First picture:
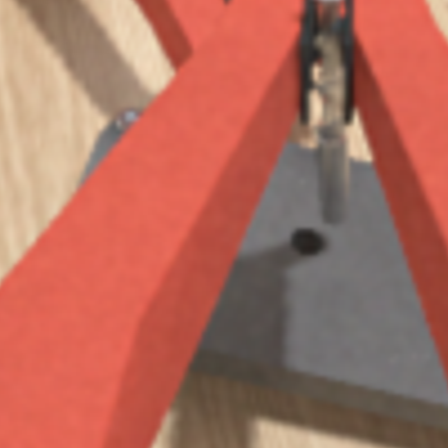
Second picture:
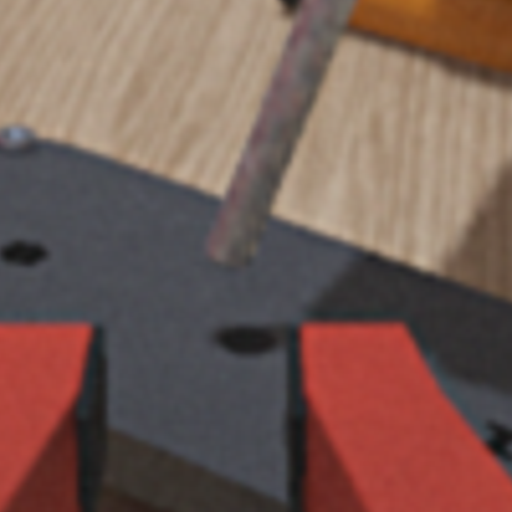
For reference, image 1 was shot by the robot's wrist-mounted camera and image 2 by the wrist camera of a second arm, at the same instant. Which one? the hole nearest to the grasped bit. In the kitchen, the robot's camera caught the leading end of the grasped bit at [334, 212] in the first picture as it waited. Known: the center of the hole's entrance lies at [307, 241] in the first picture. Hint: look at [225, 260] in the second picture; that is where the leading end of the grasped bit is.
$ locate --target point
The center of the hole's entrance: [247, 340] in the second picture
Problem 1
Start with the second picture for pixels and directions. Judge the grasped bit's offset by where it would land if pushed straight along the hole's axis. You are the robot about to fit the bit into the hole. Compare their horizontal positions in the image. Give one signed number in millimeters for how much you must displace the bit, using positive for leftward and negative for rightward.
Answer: -3.1 mm
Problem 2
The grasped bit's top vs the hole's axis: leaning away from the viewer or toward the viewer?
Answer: away
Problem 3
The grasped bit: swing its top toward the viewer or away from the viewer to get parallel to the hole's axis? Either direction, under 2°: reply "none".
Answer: toward
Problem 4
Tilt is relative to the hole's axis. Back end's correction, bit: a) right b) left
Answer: b
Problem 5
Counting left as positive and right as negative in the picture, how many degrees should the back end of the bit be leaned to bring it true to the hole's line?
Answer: 17.0°
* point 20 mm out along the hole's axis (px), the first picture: [327, 175]
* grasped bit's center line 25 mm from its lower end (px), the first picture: [332, 153]
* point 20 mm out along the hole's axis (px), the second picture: [258, 185]
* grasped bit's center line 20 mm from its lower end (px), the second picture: [289, 99]
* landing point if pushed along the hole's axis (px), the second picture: [220, 333]
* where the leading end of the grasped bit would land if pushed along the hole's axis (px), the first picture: [324, 243]
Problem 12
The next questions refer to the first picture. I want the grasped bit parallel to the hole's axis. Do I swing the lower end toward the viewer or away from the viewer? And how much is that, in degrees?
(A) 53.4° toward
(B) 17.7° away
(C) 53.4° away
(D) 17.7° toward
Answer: D
